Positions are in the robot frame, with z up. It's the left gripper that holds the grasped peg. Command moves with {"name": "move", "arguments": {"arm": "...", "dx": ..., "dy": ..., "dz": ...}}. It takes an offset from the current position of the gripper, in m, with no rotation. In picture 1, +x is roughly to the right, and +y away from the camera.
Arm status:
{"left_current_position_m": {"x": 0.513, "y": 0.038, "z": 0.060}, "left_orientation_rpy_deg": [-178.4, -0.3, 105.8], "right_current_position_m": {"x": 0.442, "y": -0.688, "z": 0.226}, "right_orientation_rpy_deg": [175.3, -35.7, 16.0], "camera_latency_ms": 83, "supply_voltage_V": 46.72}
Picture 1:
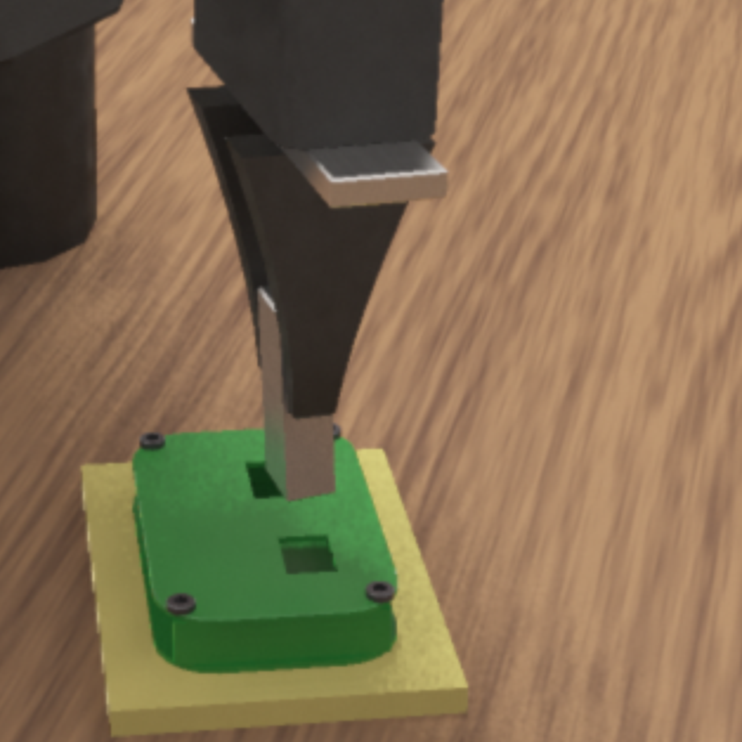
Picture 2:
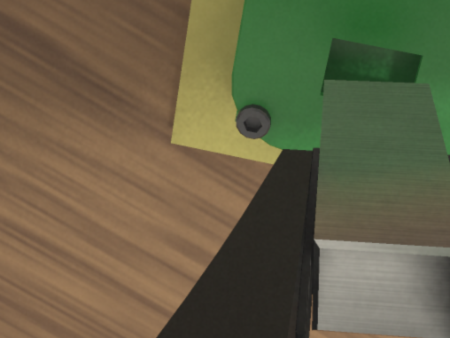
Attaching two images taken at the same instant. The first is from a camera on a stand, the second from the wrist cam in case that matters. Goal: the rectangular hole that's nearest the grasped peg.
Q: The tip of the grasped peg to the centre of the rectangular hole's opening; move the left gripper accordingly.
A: {"name": "move", "arguments": {"arm": "left", "dx": 0.002, "dy": 0.000, "dz": -0.018}}
